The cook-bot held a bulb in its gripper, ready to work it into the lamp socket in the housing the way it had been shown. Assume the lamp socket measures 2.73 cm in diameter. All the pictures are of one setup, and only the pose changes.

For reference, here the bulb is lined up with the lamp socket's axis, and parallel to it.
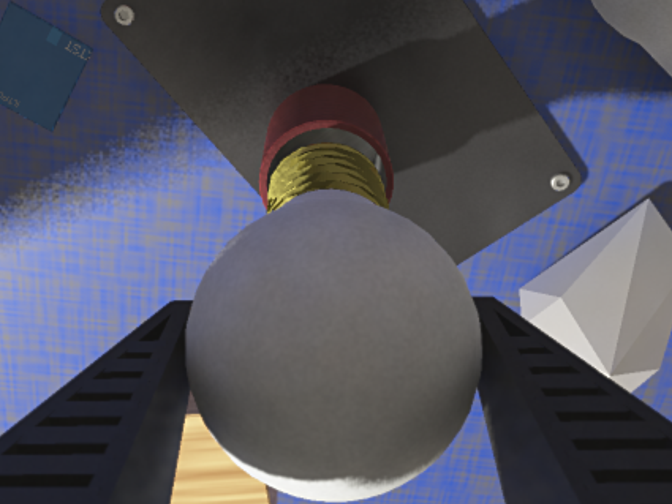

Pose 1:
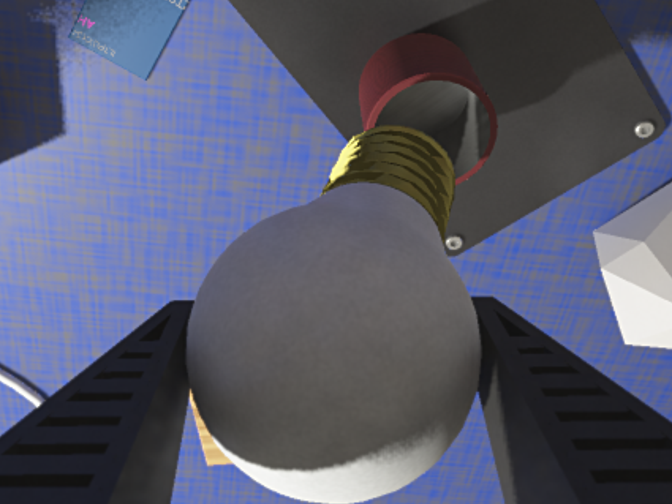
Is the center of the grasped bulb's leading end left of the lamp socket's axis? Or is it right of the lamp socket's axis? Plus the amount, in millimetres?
left, 9.7 mm
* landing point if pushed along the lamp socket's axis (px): (389, 142)

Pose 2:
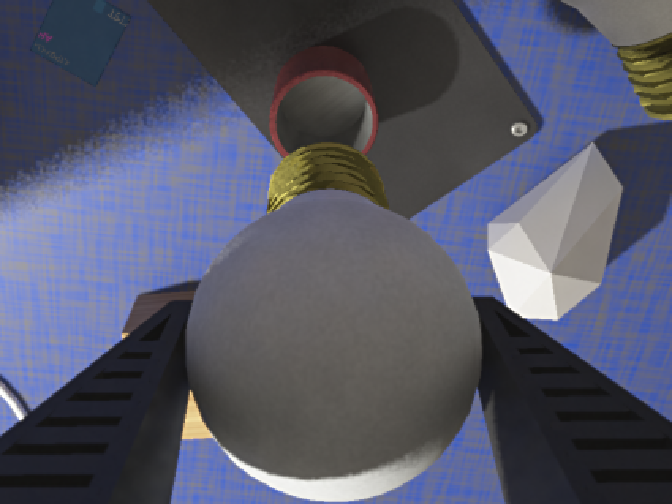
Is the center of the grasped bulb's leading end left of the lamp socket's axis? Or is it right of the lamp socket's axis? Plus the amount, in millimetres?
0.0 mm
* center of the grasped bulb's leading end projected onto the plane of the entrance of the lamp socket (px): (324, 124)

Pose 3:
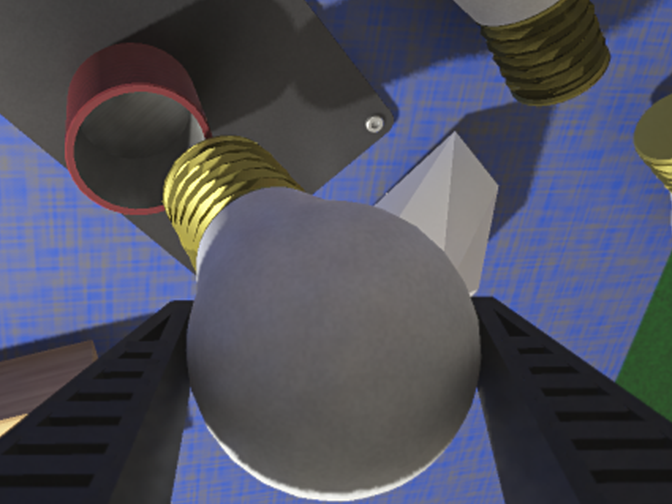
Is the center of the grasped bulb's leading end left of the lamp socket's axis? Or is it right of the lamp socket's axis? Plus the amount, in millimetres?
right, 14.2 mm
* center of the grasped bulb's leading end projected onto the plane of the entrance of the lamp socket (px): (215, 173)

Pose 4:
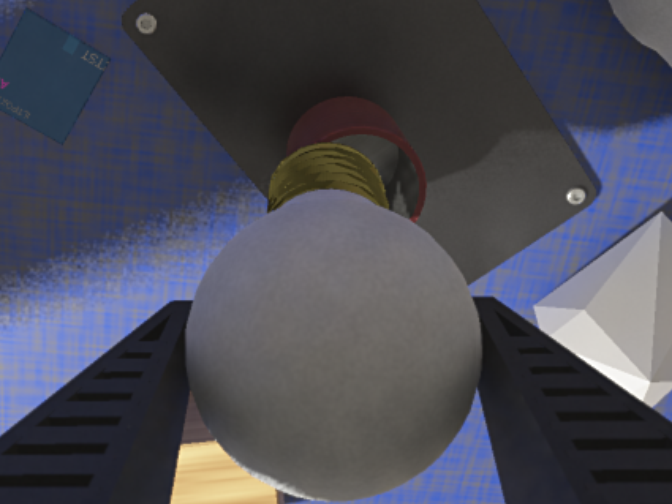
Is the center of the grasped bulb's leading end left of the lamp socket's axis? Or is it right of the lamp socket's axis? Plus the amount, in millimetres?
left, 6.9 mm
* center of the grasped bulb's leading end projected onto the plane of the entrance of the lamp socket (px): (326, 191)

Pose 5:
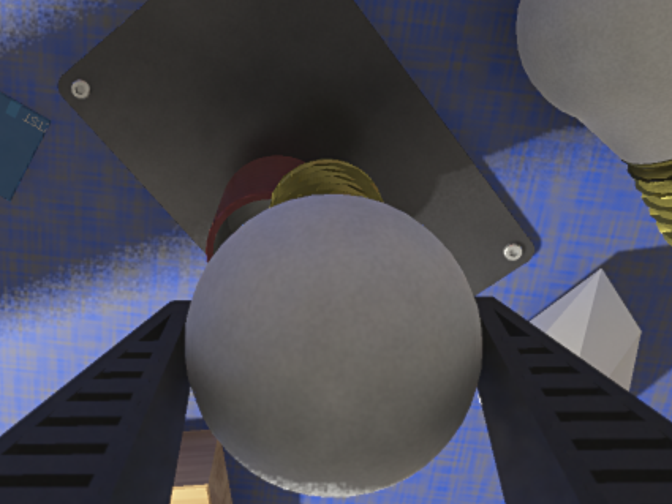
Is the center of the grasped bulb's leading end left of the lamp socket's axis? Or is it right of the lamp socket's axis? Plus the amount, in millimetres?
right, 11.8 mm
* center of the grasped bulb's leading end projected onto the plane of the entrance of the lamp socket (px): (326, 211)

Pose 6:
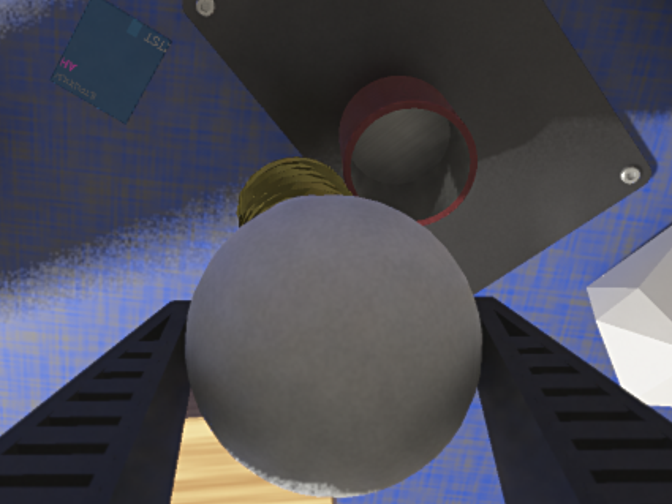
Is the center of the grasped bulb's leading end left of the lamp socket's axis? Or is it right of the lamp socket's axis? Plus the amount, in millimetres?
left, 27.2 mm
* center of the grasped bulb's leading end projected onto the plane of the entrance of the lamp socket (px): (295, 196)

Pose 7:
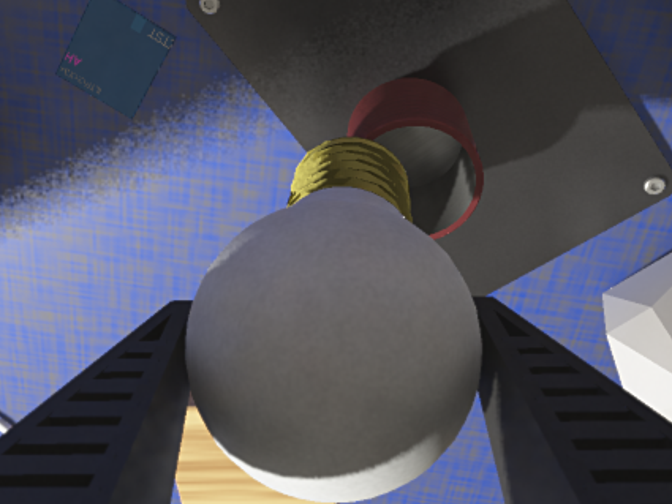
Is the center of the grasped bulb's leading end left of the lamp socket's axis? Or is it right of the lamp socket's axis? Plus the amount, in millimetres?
left, 13.5 mm
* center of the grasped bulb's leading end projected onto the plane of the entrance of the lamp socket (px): (351, 183)
